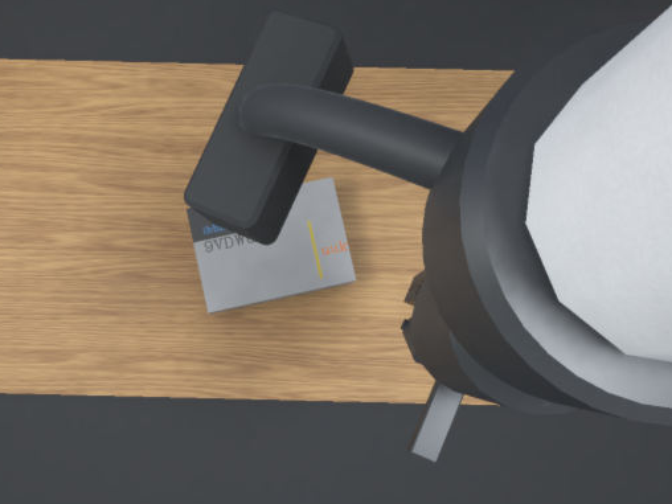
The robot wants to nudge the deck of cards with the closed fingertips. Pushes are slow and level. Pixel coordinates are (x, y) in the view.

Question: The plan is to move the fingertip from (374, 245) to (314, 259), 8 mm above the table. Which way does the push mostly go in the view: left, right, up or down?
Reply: left

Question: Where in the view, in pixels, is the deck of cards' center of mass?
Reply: (271, 246)

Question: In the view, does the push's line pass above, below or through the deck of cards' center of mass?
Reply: Below it

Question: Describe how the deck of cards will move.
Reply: It slides, and turns clockwise by about 10° (seen from above).
